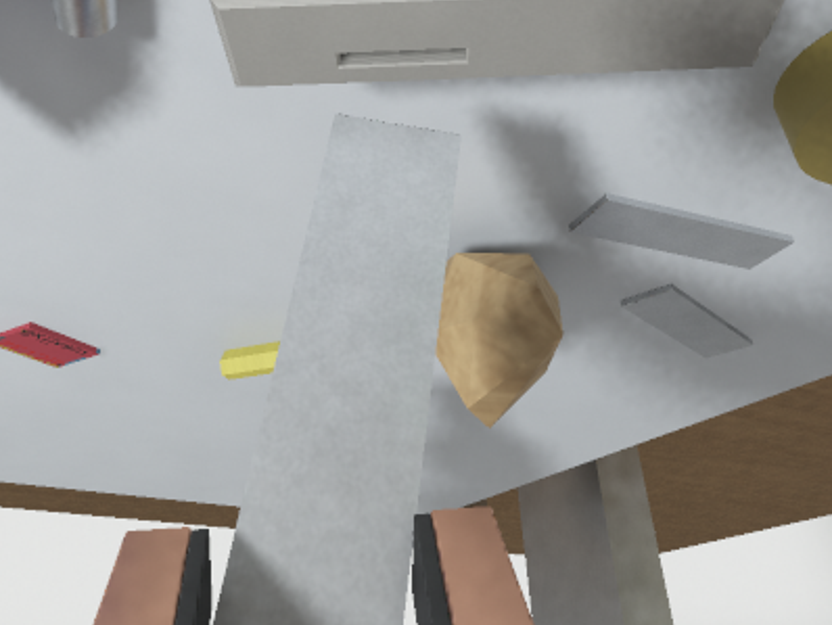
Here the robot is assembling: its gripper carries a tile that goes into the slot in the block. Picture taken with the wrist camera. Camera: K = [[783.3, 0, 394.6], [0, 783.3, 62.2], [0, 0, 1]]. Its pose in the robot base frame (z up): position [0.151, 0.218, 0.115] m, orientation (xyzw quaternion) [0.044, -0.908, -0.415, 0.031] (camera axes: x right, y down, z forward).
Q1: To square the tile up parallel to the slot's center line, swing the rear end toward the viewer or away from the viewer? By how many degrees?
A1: toward, 3°
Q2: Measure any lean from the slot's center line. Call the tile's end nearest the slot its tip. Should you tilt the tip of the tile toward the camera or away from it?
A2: away
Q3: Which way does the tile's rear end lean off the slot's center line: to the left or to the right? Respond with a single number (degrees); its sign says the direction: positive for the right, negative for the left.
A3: -10
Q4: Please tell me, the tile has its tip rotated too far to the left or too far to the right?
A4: Too far to the right.
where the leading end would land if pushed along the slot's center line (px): [396, 75]
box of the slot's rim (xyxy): [337, 49, 466, 67]
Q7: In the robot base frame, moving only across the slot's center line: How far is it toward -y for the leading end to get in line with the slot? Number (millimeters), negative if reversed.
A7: 4.3
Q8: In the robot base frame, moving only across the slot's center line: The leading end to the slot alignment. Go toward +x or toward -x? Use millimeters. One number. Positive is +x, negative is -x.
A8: -0.6
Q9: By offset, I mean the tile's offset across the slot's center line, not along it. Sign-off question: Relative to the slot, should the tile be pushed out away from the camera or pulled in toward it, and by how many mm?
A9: In toward the camera, 4.1 mm
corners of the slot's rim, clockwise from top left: [337, 54], [466, 49], [466, 62], [339, 67]
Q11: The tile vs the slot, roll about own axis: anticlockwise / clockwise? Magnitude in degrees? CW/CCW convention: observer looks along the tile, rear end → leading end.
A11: clockwise, 7°
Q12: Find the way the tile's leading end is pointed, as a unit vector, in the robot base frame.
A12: [-0.16, -0.07, -0.98]
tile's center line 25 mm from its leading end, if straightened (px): [401, 280]
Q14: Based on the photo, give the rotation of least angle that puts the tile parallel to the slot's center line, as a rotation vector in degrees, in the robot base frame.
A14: [4, -9, 0]
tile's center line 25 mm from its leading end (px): [369, 282]
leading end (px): [397, 127]
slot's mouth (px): [402, 58]
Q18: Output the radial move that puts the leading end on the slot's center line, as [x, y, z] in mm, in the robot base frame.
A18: [-0.6, -4.3, 0.0]
